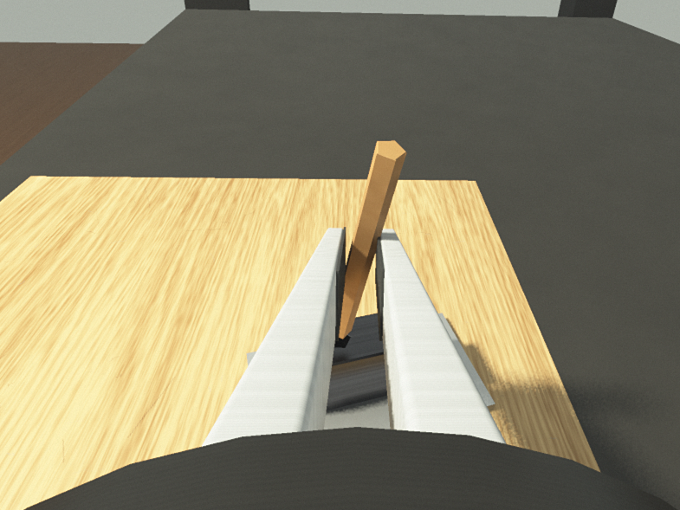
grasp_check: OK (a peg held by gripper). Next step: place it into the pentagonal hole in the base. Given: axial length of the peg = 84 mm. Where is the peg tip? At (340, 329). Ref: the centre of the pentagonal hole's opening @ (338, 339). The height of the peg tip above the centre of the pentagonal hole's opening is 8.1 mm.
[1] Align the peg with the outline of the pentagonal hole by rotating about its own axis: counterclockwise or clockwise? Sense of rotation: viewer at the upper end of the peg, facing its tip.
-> counterclockwise
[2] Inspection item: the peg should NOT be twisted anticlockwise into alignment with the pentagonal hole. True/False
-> False
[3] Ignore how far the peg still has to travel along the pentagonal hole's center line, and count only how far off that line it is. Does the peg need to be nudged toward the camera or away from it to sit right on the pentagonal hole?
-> Away from it
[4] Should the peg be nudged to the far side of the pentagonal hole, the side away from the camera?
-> Yes
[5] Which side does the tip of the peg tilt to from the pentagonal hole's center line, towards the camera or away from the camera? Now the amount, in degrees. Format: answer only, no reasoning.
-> away, 14°
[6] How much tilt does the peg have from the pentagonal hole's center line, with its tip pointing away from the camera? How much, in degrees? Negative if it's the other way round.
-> 14
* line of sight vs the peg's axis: 32°
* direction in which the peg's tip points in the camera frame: [-0.22, 0.70, 0.68]
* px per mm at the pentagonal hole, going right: 2.7
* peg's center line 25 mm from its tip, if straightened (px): (339, 275)
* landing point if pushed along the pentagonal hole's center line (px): (340, 344)
